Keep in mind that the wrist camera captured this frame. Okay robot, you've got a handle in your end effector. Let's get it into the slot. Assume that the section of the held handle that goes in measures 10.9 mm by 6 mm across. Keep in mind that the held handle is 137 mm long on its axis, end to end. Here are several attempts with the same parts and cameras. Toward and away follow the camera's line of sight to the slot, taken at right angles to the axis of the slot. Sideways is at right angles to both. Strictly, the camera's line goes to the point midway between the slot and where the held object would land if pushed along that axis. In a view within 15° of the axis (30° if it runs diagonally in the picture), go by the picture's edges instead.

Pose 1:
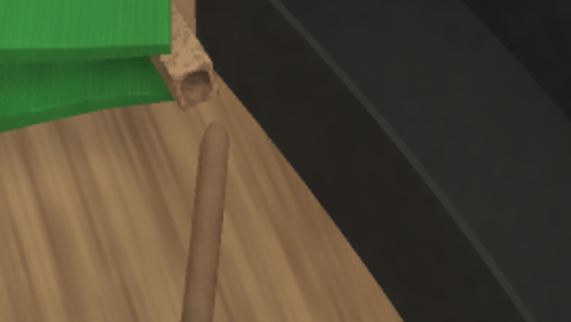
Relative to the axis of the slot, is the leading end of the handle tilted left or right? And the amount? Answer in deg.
30° right
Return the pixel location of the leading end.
(215, 128)

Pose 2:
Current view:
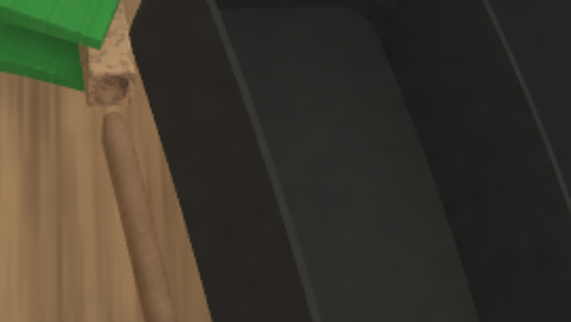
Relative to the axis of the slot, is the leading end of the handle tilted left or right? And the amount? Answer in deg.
5° left
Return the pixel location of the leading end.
(111, 118)

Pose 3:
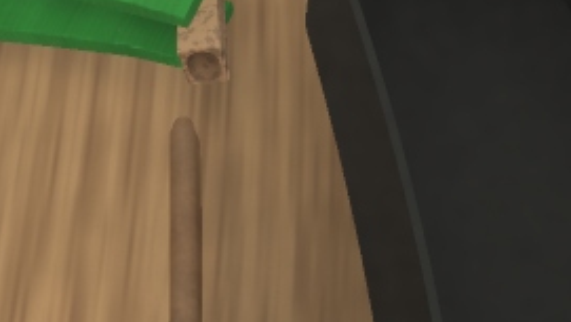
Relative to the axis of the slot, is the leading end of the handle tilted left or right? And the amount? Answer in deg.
0°
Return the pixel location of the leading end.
(184, 123)

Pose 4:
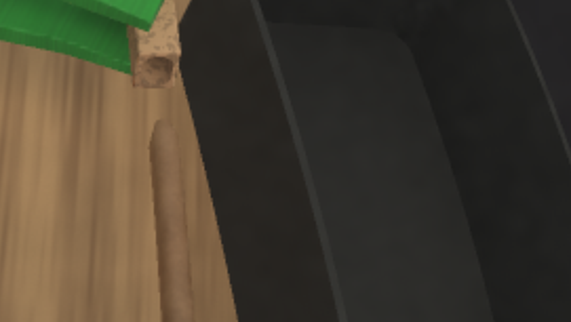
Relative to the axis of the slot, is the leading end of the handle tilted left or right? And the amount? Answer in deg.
0°
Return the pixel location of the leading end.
(161, 126)

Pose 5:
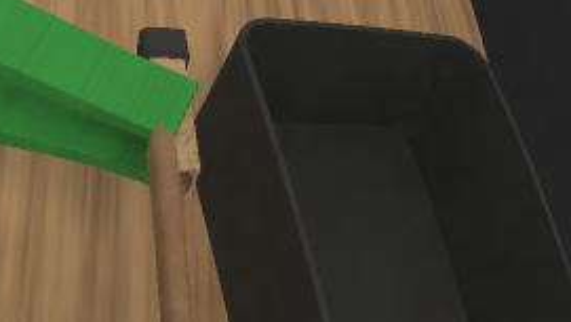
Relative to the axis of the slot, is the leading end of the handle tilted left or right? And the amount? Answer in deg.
0°
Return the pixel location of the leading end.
(159, 133)

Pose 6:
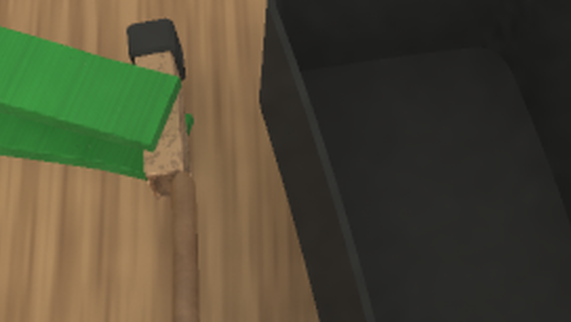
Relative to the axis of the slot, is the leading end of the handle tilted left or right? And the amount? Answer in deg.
3° right
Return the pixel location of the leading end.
(183, 181)

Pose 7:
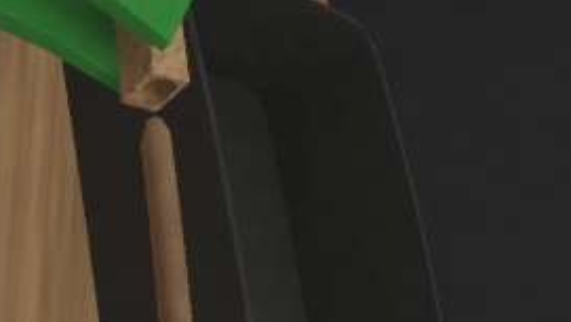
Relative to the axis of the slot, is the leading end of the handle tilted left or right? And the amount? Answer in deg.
2° left
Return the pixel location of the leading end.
(153, 124)

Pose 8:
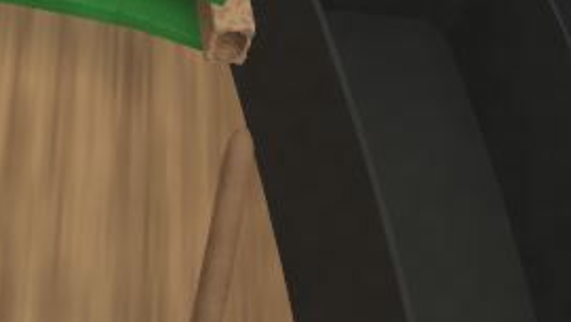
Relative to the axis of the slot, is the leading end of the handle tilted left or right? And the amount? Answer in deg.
15° right
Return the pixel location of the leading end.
(241, 136)
